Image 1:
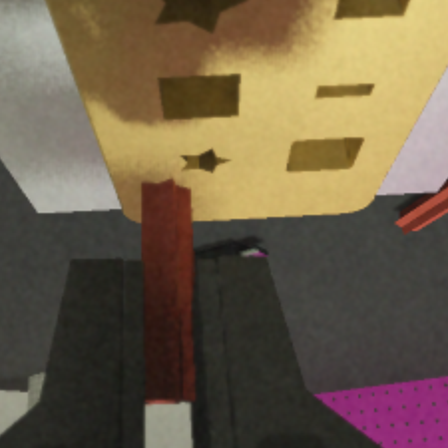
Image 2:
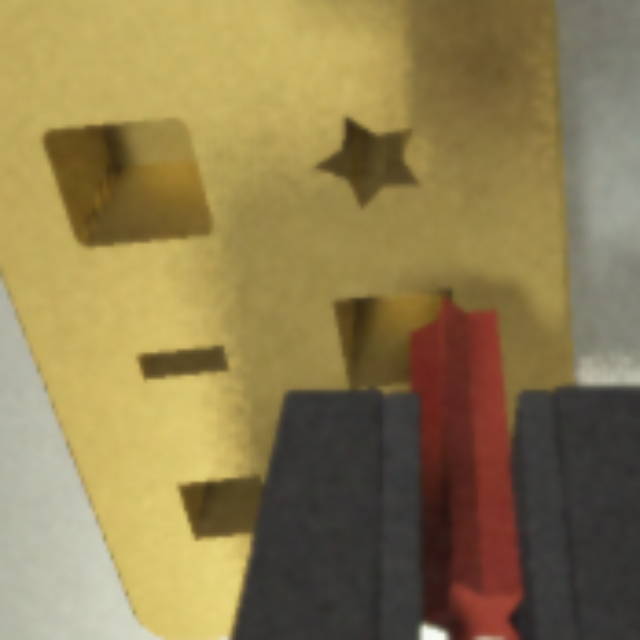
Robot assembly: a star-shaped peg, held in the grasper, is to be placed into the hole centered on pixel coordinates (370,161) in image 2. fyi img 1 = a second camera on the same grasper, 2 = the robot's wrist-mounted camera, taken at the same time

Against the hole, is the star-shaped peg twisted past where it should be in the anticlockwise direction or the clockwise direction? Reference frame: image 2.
clockwise
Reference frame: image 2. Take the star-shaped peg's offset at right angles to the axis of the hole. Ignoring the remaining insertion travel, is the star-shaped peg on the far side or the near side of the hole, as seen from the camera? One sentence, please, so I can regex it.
It is on the far side.
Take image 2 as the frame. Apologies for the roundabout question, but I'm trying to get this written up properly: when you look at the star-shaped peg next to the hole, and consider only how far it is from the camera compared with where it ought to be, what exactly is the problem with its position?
It's too far from the camera
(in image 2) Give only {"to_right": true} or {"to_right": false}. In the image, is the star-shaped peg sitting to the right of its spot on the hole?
{"to_right": true}
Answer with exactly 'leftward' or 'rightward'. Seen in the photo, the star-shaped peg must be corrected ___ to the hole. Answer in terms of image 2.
leftward
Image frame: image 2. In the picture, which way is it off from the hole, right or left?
right
